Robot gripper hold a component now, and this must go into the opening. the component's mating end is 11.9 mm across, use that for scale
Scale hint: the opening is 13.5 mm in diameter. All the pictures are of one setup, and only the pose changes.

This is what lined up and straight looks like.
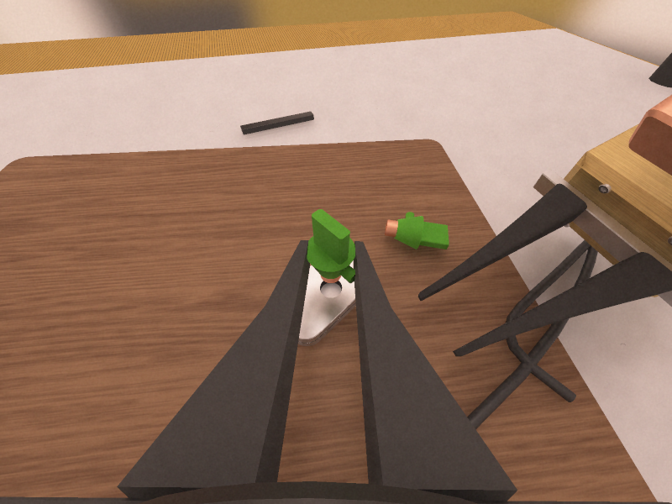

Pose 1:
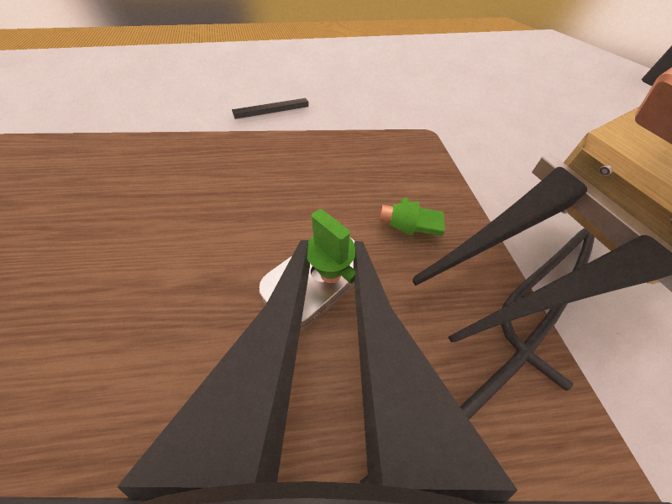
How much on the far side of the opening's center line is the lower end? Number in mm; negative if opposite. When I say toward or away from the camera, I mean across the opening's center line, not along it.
-4

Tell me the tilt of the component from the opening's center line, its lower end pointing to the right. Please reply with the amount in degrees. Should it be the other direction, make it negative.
+2

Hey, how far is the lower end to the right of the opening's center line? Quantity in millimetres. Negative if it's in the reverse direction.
+5
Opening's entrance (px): (322, 271)

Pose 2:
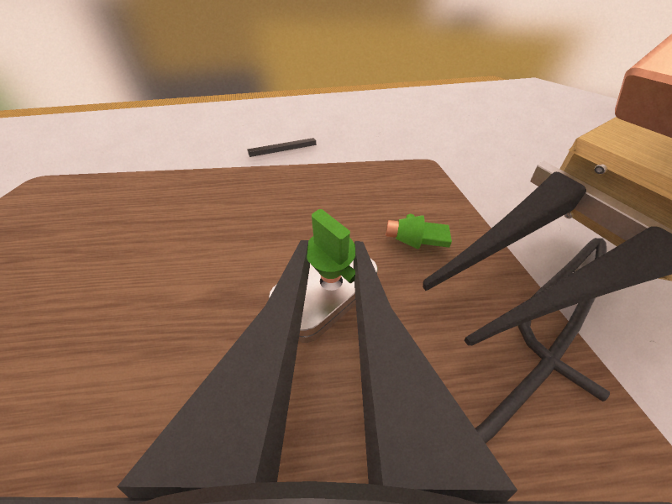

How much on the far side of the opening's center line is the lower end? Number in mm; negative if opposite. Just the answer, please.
-1

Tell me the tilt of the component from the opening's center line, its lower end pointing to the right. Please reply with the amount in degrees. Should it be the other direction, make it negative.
0

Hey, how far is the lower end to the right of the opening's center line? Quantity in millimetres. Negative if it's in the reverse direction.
0
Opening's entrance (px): (331, 280)

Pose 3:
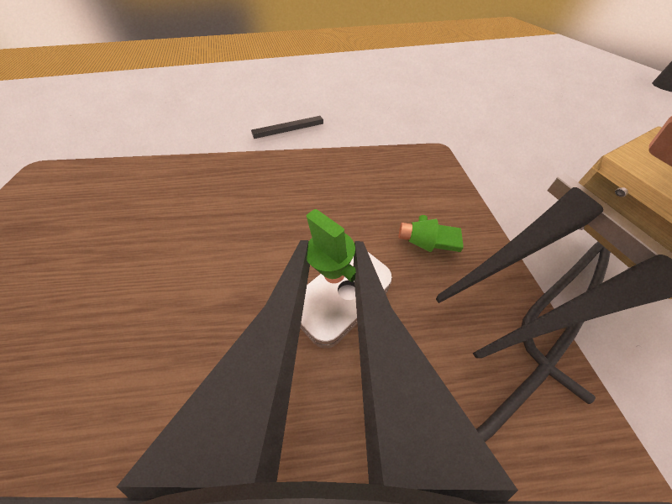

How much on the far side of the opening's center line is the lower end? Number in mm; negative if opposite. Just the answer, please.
-1

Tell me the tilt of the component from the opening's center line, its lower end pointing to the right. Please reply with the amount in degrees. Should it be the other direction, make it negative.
+6

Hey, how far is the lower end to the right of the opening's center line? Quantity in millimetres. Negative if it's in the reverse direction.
-9
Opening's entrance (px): (348, 289)

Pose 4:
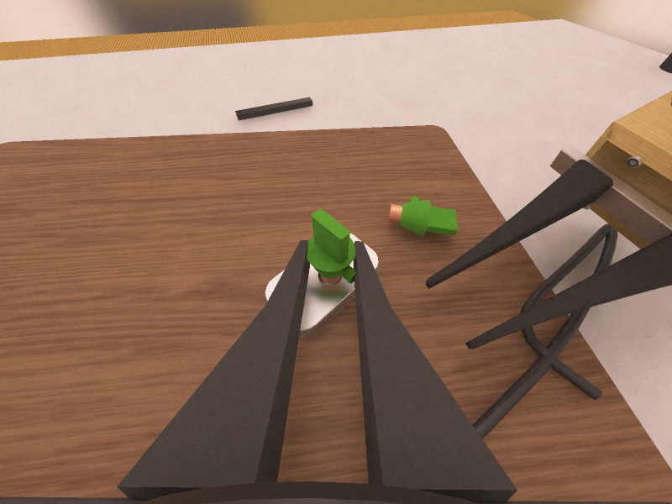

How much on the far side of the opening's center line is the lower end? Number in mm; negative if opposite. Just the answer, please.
0

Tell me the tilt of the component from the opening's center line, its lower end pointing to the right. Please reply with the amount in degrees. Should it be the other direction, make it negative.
0

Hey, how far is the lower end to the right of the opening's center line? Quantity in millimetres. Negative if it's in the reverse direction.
0
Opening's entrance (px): (330, 274)
